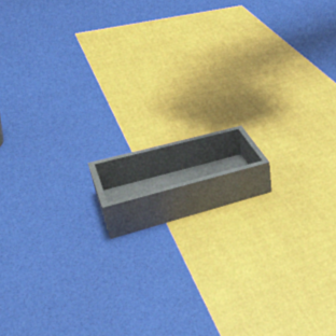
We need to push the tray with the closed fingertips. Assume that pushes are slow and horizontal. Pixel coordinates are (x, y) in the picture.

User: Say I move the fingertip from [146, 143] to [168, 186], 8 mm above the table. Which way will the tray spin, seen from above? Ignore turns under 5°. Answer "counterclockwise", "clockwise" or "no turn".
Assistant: counterclockwise
